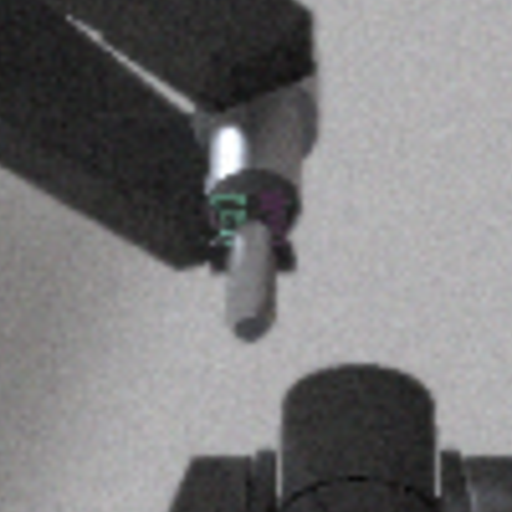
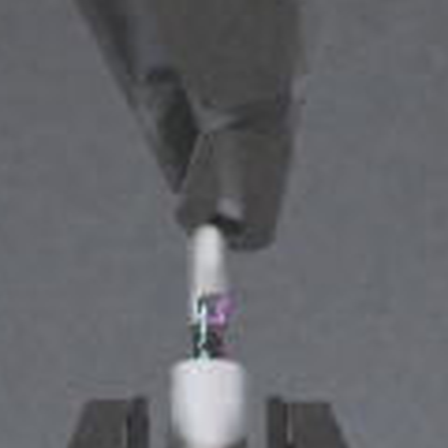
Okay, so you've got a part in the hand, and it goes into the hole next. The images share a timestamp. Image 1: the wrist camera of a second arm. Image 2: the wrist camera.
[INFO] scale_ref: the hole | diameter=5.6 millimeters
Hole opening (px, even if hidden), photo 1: (358, 409)
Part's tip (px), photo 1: (250, 330)
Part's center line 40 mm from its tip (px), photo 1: (257, 110)
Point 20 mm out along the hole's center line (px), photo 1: (358, 247)
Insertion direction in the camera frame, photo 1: [0.00, 0.75, -0.66]
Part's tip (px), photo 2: (207, 231)
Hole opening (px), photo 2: (224, 225)
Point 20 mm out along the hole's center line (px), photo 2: (191, 349)
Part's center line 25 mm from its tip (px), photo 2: (207, 407)
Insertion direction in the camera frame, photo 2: [0.24, -0.85, 0.47]
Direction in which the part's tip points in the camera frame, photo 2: [0.01, -0.88, 0.48]
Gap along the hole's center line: 7.3 mm
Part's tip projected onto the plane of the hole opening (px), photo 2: (220, 186)
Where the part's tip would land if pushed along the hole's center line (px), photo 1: (246, 392)
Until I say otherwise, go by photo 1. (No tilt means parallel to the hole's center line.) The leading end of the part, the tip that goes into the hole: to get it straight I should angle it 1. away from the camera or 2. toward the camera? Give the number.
1
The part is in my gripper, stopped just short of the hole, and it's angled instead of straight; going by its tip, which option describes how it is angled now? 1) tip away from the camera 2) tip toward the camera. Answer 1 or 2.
2
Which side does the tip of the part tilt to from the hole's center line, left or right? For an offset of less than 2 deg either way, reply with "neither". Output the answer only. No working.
neither
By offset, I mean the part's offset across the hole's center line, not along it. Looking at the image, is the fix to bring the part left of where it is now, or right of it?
The fix is to bring it right.
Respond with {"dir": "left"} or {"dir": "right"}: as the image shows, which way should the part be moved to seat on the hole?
{"dir": "right"}
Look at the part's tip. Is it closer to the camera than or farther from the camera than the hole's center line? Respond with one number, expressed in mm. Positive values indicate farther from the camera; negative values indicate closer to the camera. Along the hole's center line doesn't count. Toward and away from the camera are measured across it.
-2.4
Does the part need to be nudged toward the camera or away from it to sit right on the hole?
Away from it
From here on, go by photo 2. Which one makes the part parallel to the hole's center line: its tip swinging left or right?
Right
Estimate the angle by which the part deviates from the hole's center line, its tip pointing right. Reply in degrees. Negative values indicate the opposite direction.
-14
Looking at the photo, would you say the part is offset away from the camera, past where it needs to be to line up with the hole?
No
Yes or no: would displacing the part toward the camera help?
No
